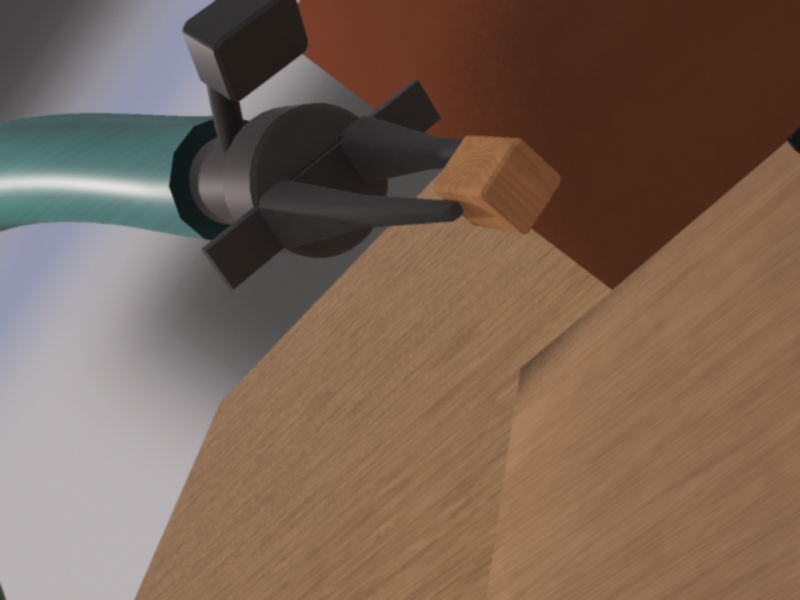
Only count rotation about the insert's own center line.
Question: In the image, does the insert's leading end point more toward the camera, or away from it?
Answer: Toward
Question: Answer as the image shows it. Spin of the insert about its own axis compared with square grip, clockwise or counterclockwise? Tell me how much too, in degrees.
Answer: 18° counterclockwise
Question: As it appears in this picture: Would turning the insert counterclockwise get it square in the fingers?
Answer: No
